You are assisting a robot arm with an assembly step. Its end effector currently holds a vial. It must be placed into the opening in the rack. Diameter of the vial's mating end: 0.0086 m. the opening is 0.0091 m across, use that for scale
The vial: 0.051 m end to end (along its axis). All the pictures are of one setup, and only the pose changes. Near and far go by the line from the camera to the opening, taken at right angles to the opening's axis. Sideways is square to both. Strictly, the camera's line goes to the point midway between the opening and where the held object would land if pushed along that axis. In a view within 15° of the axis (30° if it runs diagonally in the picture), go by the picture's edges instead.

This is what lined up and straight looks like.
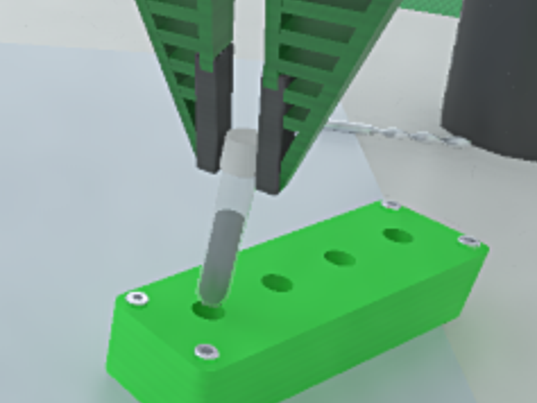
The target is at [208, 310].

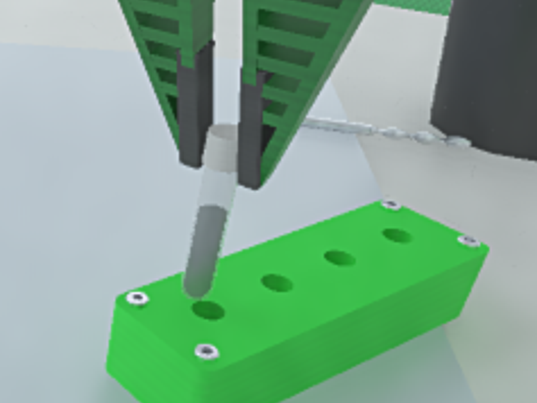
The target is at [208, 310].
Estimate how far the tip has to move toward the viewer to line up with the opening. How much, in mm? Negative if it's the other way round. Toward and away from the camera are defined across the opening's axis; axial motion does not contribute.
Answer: +1

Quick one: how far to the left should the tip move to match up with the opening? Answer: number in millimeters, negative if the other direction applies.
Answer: -4
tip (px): [194, 297]

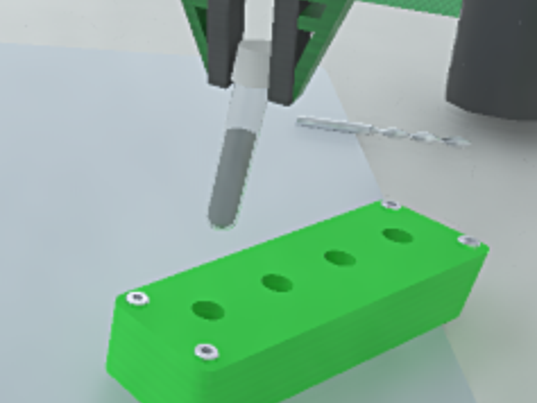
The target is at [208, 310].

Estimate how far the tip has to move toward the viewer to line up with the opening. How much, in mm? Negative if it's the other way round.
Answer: +7

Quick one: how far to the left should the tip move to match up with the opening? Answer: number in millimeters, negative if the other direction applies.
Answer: -2
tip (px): [218, 229]

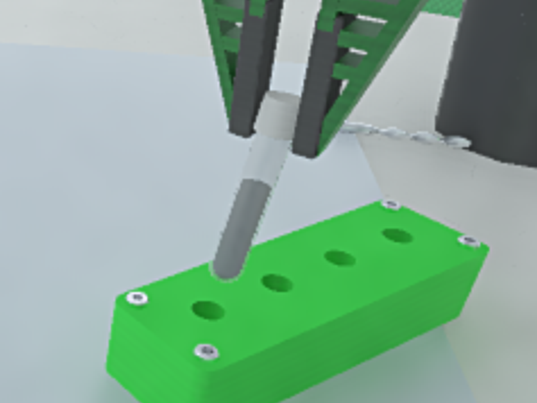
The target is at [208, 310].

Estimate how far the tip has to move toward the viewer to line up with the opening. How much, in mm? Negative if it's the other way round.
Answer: -3

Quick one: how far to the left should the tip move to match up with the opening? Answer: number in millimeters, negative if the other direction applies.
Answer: +2
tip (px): [221, 280]

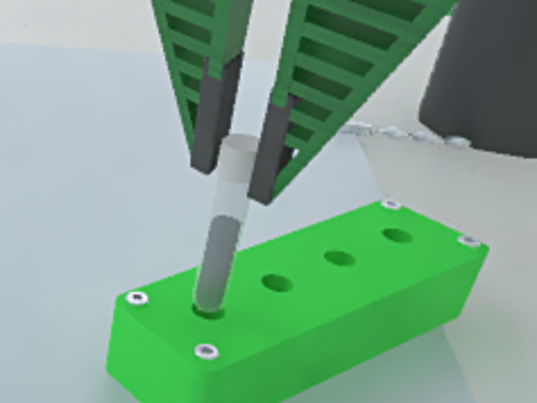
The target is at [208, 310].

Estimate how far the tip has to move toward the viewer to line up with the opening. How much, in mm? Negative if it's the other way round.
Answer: -1

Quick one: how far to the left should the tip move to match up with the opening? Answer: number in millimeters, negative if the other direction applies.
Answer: -1
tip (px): [206, 309]

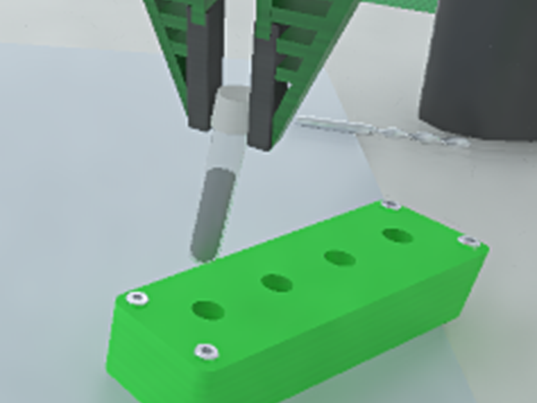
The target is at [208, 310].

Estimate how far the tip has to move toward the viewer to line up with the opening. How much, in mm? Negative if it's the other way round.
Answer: +6

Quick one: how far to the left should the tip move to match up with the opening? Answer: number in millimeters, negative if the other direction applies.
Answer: -5
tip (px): [201, 262]

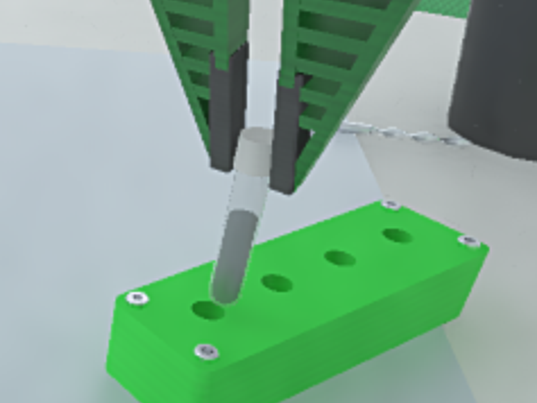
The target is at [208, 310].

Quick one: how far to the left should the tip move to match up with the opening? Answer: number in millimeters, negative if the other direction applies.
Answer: +3
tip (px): [222, 304]

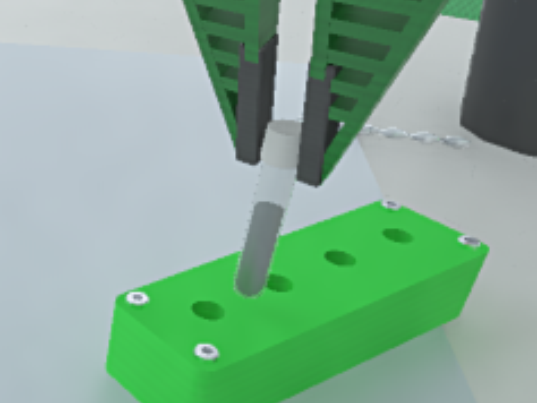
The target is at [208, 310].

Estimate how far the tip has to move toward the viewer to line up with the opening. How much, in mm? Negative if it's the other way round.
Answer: +5

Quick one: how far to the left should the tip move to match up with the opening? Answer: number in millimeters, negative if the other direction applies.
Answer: +9
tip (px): [246, 296]
